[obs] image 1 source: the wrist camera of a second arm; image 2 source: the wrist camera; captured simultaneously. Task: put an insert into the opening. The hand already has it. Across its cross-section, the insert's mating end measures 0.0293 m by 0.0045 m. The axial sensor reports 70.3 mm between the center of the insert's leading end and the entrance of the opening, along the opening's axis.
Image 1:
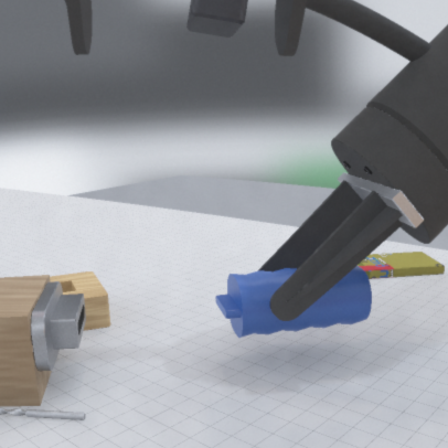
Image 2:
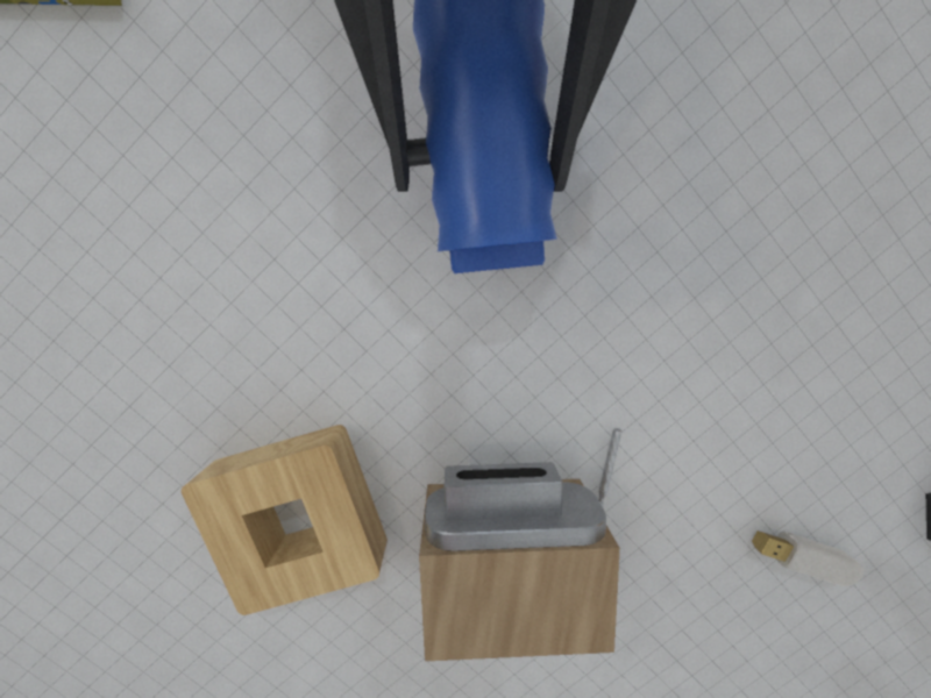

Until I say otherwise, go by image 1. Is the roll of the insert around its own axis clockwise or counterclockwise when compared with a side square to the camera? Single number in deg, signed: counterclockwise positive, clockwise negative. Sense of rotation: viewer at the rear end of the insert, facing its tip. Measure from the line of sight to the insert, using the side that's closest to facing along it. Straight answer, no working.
+19
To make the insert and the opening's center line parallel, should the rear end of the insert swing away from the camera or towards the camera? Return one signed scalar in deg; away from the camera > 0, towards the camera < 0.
-4
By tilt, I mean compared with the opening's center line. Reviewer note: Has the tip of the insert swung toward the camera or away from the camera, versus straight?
The tip has swung 4° toward the camera.
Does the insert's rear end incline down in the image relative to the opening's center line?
No
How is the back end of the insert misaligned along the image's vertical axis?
Tilted up
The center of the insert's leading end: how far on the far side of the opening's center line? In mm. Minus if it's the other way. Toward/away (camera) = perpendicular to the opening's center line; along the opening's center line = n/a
0
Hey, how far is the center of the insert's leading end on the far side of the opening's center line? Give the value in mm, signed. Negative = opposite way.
0
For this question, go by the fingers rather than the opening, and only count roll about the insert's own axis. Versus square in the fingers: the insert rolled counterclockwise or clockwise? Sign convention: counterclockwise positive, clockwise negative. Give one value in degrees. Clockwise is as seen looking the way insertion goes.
0
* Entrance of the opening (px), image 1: (81, 319)
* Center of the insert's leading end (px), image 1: (220, 306)
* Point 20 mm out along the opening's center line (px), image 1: (120, 317)
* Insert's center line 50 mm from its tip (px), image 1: (314, 297)
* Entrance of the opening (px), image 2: (501, 473)
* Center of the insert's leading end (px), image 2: (498, 269)
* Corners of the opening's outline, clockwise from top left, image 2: (456, 470), (544, 467), (548, 476), (456, 480)
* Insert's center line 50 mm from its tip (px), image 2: (483, 93)
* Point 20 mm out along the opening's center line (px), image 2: (500, 419)
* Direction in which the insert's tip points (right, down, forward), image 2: [0.10, 0.97, 0.21]
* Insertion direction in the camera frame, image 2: [0.03, 0.98, 0.20]
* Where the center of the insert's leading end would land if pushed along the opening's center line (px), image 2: (500, 476)
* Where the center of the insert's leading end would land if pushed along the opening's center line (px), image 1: (81, 315)
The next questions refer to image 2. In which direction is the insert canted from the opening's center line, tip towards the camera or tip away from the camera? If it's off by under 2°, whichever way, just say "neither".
neither
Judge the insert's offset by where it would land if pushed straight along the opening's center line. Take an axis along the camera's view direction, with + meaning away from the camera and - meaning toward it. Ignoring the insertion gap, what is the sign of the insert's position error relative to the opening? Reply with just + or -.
-
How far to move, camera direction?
2 mm away from the camera.
